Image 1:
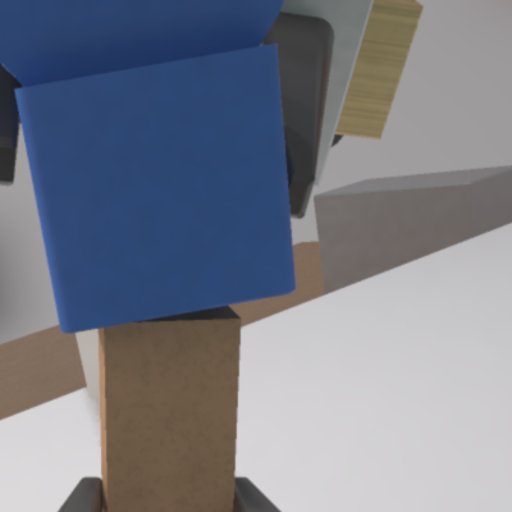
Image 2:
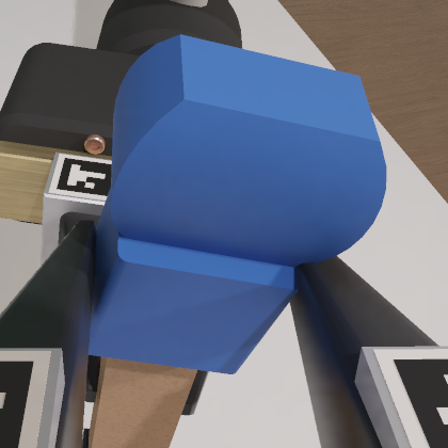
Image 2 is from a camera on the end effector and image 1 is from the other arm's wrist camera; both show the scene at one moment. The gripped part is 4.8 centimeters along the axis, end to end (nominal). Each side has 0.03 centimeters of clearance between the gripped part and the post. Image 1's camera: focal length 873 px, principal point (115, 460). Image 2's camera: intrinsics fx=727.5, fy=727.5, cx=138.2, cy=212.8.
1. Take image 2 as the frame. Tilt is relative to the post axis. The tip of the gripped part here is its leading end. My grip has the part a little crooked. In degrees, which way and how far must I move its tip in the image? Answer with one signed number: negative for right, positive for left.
-8.1°

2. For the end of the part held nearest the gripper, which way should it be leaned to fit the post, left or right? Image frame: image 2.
left

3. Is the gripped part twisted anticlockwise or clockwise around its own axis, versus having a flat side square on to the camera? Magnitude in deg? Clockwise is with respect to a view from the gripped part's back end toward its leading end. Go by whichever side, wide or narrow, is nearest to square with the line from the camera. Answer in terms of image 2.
Anticlockwise, 24.0°

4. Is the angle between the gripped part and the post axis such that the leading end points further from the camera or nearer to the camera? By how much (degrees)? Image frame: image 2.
Nearer, 2.0°

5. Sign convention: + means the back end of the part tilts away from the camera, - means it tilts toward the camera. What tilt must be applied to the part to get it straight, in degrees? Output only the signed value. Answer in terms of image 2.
-2.0

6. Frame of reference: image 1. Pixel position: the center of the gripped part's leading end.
(167, 295)

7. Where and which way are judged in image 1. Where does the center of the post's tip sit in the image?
(166, 311)

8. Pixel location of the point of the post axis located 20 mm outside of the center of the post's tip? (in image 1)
(168, 128)

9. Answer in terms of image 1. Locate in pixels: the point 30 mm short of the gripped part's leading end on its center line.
(127, 6)

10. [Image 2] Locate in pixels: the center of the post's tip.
(157, 320)

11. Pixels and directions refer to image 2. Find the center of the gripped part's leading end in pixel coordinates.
(159, 312)

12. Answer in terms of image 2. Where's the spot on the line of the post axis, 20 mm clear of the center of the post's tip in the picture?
(176, 245)

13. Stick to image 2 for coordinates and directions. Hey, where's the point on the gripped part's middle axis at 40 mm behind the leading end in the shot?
(251, 138)

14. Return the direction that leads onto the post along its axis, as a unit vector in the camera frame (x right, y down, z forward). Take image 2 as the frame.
[-0.12, 0.65, 0.75]

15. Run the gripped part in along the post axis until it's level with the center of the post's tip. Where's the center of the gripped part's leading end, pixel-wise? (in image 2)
(157, 319)

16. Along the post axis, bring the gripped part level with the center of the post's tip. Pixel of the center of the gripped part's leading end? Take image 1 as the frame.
(167, 312)

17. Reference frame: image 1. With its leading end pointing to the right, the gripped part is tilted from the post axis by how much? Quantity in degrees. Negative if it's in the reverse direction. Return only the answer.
8.2

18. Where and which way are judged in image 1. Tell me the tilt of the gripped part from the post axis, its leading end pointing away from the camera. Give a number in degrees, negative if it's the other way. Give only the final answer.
1.3
